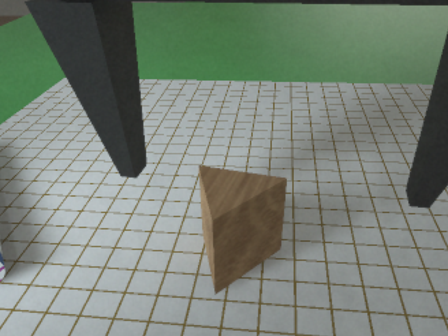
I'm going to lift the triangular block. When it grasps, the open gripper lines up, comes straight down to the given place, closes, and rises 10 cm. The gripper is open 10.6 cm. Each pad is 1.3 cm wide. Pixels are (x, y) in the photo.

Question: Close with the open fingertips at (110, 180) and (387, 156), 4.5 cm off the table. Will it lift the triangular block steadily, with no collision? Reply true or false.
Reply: false
